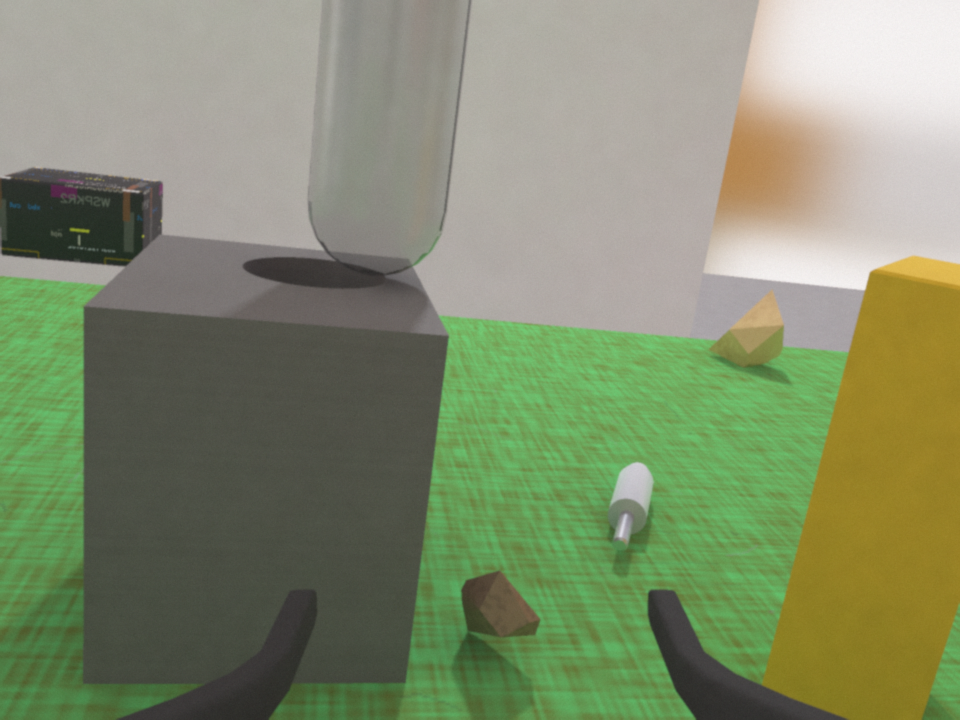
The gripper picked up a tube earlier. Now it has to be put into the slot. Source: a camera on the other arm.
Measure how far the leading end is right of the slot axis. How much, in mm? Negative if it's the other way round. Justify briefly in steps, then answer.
Leading end at (371, 273), slot at (315, 271)
Gap along the axis ≈ 1.3 mm
Pushed straight in, it lands at (370, 279)
Its miss has a component of 55.6 px right
Scale that way ≈ 4.84 px/mm
Offset = 55.6 / 4.84 = 11.5 mm
Answer: 11.5
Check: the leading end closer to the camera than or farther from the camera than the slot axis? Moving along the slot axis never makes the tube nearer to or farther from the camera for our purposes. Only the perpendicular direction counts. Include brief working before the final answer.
Leading end at (371, 273), slot at (315, 271)
Gap along the axis ≈ 1.3 mm
Pushed straight in, it lands at (370, 279)
Its miss has a component of 1.9 px closer to the camera
Scale that way ≈ 0.96 px/mm
Offset = 1.9 / 0.96 = 2.0 mm
Answer: closer
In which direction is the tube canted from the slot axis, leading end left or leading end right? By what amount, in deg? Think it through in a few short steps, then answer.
Leading end at (371, 273)
50 mm back along its center line: (396, 18)
If it were straight, that would be at (396, 18)
The difference has a component of 0.0 px left
At about 5.24 px/mm, that's 0.0 / 5.24 = 0.0 mm
Its top leans asin(0.0 / 50) = 0° that way
Answer: 0 deg
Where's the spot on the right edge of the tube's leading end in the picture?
(385, 274)
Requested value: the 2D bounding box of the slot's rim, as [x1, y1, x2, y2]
[242, 257, 386, 288]
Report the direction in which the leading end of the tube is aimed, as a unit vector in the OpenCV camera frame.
[-0.13, 0.95, 0.28]
